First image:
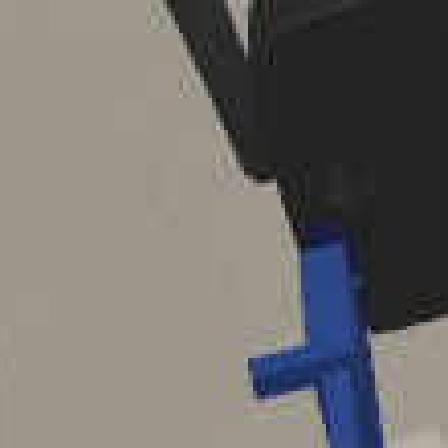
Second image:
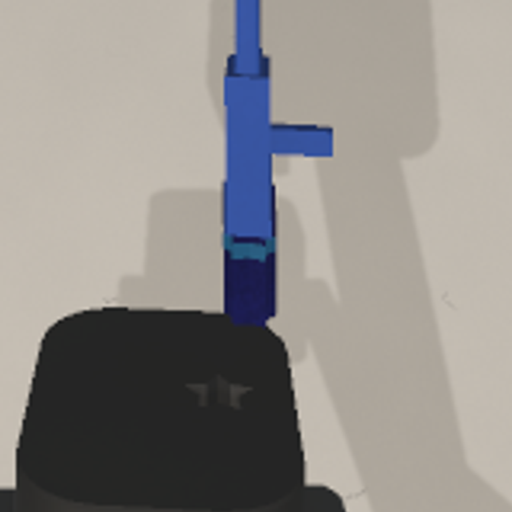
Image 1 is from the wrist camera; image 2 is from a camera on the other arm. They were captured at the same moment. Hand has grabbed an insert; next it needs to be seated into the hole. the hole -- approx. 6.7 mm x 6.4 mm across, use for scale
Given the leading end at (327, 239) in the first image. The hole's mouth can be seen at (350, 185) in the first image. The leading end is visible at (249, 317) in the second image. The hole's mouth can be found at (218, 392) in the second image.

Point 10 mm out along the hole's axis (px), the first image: (356, 240)
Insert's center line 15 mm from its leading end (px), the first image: (339, 344)
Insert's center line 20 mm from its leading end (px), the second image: (248, 104)
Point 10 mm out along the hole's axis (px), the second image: (218, 284)
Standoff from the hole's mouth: 6.5 mm
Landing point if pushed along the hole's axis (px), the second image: (250, 388)
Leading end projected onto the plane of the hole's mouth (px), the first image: (324, 203)

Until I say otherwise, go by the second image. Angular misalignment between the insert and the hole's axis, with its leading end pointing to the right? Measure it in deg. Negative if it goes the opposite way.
0

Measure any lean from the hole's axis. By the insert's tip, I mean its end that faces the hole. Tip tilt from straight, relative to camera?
4° toward the camera.

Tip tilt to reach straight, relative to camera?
4° away from the camera.

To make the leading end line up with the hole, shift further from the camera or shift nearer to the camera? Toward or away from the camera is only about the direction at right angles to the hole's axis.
Nearer
